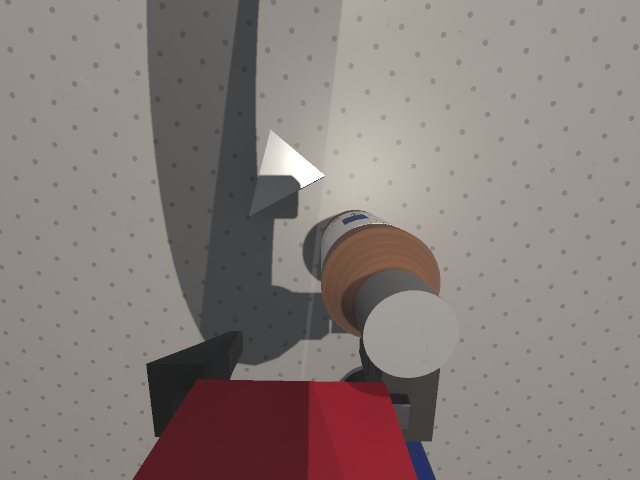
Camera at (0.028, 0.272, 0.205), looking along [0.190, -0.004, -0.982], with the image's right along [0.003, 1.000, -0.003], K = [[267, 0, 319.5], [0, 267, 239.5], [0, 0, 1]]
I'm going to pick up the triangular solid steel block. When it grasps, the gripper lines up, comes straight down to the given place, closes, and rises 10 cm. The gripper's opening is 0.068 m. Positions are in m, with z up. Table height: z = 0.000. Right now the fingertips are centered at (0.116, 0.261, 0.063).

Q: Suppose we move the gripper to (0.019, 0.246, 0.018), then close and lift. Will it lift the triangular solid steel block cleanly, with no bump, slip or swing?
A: Yes.

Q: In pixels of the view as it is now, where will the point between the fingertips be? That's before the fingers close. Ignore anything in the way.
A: (283, 174)
